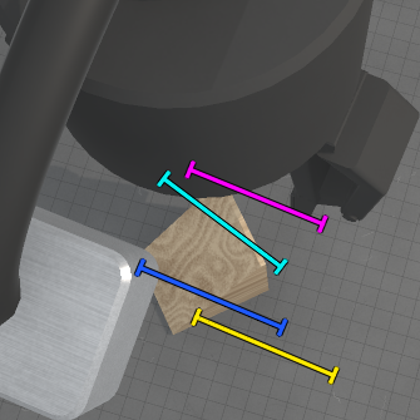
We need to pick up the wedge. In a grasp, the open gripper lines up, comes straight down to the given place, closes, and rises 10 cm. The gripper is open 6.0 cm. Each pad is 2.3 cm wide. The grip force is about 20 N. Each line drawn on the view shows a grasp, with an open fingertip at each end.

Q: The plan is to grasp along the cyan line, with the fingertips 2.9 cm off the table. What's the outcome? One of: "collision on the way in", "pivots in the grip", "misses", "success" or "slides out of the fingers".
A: success
